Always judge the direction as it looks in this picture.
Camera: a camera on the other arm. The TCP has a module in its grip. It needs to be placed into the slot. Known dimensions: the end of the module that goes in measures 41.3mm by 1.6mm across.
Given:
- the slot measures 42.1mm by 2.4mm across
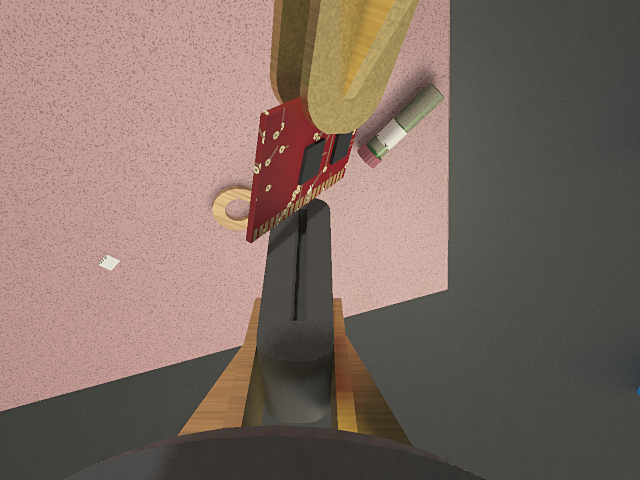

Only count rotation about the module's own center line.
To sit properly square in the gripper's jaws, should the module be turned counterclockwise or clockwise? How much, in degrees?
Clockwise, 18°
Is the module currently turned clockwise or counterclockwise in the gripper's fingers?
Counterclockwise
